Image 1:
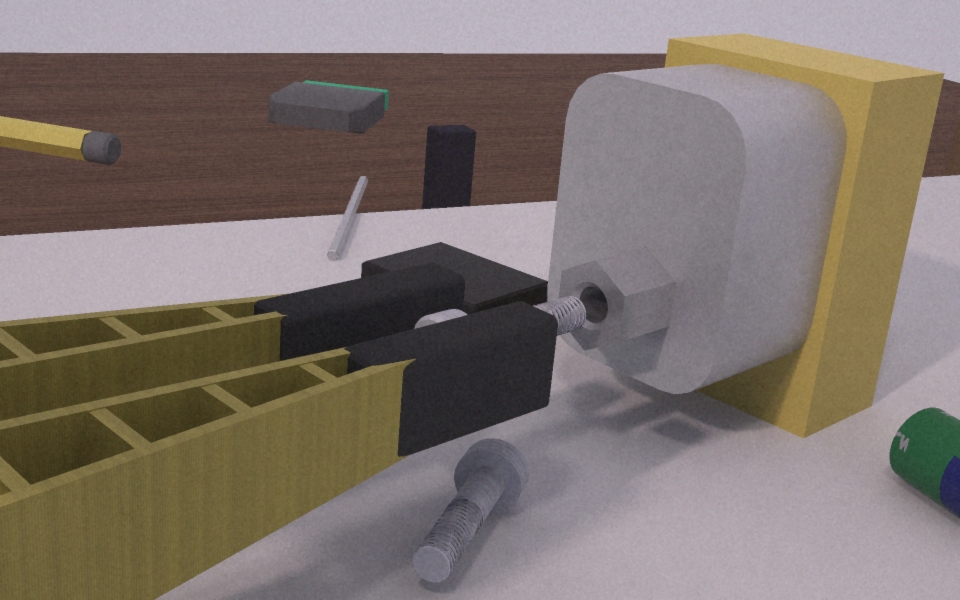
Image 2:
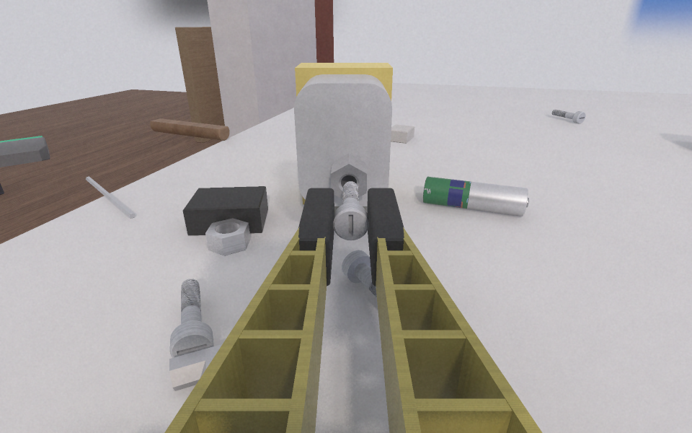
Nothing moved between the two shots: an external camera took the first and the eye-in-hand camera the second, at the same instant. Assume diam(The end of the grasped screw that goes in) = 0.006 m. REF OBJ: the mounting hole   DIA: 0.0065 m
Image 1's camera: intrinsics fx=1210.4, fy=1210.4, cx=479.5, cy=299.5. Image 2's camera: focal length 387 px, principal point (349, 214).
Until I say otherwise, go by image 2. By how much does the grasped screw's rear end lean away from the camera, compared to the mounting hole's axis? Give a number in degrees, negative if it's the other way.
0
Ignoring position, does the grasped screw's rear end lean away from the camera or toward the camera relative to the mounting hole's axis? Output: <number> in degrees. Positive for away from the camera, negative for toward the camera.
0
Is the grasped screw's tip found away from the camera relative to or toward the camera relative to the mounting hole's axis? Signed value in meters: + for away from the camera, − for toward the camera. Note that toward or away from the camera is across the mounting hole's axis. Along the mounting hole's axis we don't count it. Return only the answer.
0.000
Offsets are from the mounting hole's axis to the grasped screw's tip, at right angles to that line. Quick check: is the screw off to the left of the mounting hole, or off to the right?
It's off to the right.
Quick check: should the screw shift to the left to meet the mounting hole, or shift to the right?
It should shift to the left.
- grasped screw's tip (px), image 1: (574, 312)
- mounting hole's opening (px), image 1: (589, 306)
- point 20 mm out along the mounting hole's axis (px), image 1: (506, 329)
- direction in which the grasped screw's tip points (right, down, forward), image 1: [0.72, -0.18, 0.66]
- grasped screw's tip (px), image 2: (350, 188)
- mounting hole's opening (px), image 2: (348, 183)
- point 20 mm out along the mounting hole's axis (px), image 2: (348, 204)
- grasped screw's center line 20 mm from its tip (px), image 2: (350, 210)
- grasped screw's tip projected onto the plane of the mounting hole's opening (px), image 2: (350, 183)
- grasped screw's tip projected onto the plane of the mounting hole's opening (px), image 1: (592, 307)
